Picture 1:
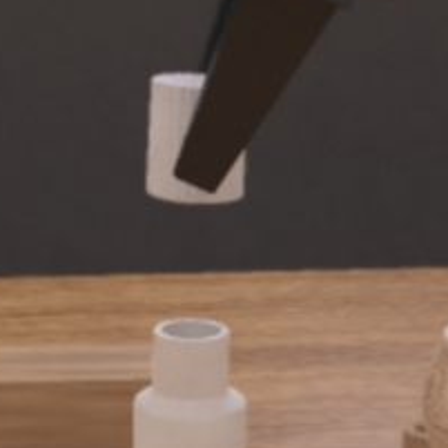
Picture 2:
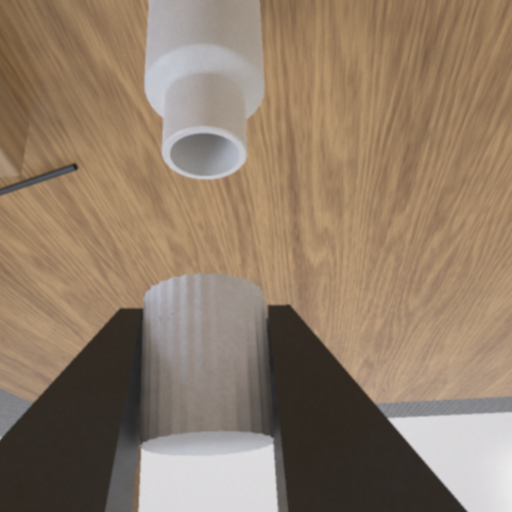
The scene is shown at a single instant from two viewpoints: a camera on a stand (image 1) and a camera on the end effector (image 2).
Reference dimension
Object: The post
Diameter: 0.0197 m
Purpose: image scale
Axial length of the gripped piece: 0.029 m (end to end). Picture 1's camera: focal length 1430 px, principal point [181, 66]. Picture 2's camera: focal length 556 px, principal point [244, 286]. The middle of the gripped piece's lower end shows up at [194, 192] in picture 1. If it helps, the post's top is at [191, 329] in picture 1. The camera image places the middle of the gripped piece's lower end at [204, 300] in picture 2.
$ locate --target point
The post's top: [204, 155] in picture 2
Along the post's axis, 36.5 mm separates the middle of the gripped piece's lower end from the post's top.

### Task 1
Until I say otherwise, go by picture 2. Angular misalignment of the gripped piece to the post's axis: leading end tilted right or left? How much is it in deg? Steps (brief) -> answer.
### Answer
Leading end at [204, 300]
20 mm back along its center line: [207, 396]
If it were straight, that would be at [204, 397]
The difference has a component of 2.4 px right
At about 5.28 px/mm, that's 2.4 / 5.28 = 0.5 mm
Its back end leans asin(0.5 / 20) = 1° that way, so its leading end points left
So: left, 1°
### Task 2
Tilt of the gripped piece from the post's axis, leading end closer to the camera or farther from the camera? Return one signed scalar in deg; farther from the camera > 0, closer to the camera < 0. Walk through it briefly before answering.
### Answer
If it were straight, the gripped piece would be seen about 68° from end-on
It's seen about 66° from end-on
Its back end leans 68 - 66 = 2° closer to the camera, so its leading end points farther from the camera
So: 2
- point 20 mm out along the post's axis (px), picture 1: [192, 254]
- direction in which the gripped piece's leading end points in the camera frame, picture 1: [-0.05, 0.99, 0.13]
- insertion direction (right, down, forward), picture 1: [-0.01, 0.99, 0.11]
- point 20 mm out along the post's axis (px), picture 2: [204, 231]
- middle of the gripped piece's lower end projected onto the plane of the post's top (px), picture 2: [204, 154]
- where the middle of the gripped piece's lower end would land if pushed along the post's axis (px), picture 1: [192, 329]
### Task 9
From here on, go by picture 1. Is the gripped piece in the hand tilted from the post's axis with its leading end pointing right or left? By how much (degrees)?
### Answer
left, 2°
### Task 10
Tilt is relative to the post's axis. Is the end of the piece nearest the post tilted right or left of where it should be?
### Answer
left
